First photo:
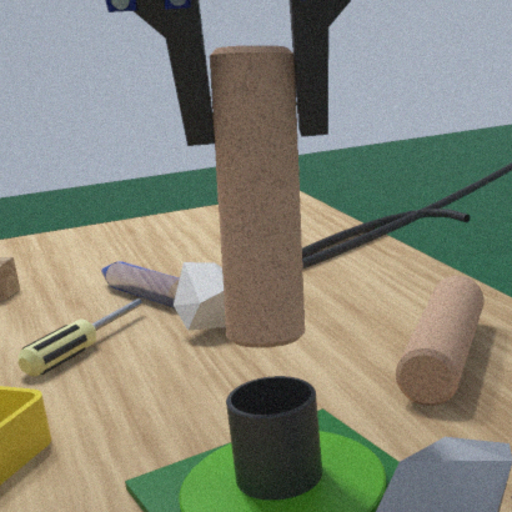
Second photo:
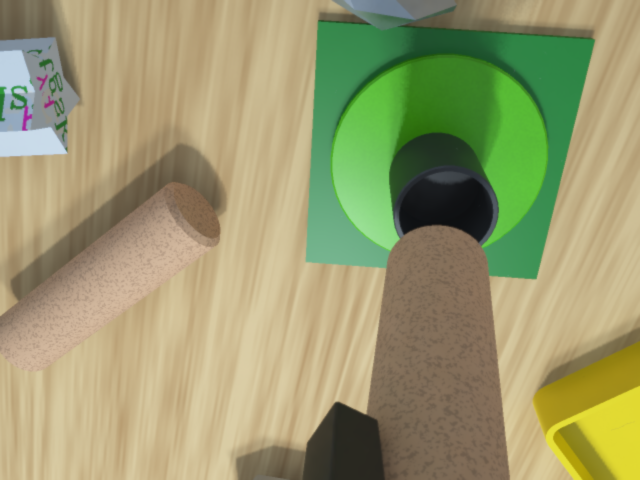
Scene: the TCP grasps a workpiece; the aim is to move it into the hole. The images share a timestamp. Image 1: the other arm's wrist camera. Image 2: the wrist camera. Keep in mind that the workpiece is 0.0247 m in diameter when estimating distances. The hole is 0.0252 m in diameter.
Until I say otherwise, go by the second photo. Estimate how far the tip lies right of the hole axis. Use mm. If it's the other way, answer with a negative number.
-5

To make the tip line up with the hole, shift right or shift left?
Right

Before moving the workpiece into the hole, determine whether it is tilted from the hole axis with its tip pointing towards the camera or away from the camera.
Towards

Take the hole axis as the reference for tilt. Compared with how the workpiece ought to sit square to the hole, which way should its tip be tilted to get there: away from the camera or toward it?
Away from the camera

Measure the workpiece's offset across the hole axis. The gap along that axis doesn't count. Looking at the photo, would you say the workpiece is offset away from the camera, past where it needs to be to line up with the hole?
Yes

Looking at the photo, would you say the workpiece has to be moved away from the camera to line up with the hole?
No

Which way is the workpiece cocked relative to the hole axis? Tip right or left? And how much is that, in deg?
Right, 8°

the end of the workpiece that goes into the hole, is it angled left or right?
right

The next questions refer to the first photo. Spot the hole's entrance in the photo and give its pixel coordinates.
(271, 395)

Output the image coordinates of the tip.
(266, 338)

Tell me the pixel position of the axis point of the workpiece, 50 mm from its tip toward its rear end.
(258, 179)

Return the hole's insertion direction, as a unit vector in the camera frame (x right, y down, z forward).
[0.06, 0.93, 0.35]

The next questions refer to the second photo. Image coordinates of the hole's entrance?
(445, 215)

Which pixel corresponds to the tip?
(436, 263)

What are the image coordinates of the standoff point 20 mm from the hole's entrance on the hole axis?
(455, 249)

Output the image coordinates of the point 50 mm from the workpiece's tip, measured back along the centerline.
(434, 414)

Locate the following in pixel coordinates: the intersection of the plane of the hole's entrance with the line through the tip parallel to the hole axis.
(430, 234)

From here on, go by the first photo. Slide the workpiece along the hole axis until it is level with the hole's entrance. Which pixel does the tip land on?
(271, 385)
